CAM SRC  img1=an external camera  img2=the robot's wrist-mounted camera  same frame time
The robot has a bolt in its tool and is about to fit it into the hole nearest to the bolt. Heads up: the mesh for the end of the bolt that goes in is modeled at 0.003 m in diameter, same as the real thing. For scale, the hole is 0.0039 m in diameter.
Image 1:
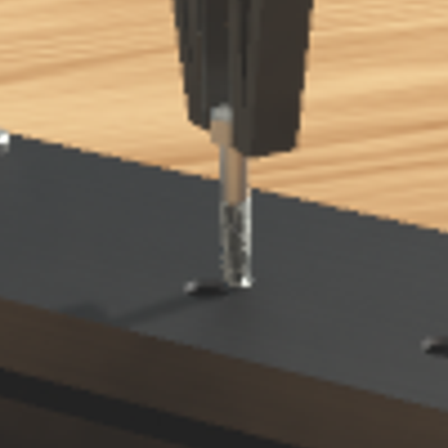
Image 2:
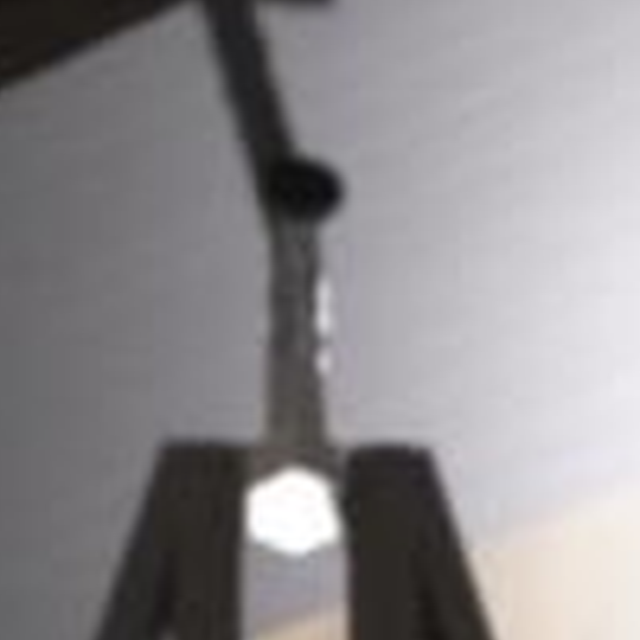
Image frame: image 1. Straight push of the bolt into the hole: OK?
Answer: No. Swing the bolt's back end 3° right, pivoting on its tip. Shift the bolt 3 mm left and 2 mm toward the camera. Then guide it straight in.
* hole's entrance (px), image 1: (208, 289)
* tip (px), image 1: (237, 282)
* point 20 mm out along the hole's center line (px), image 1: (213, 105)
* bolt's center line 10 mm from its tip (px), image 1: (235, 191)
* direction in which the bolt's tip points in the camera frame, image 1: [0.06, 0.93, 0.36]
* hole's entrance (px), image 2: (299, 191)
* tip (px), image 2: (295, 243)
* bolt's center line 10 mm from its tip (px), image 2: (295, 379)
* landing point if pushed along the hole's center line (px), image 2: (295, 240)
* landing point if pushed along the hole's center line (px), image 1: (237, 284)
